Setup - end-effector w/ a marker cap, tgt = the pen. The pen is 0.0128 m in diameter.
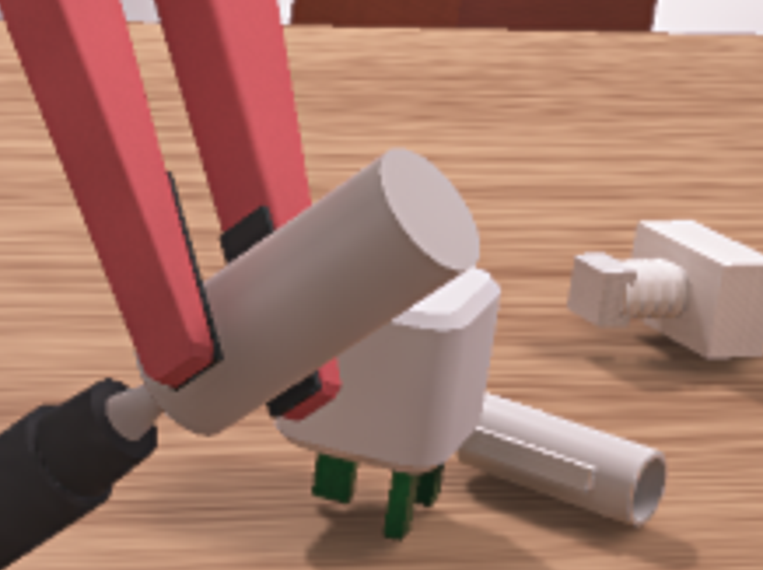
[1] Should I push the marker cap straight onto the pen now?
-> Yes. It's lined up and straight, so guide it straight on.
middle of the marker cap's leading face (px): (182, 378)
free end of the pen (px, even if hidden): (160, 393)
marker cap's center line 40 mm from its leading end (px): (422, 214)
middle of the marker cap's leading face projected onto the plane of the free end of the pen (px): (160, 393)
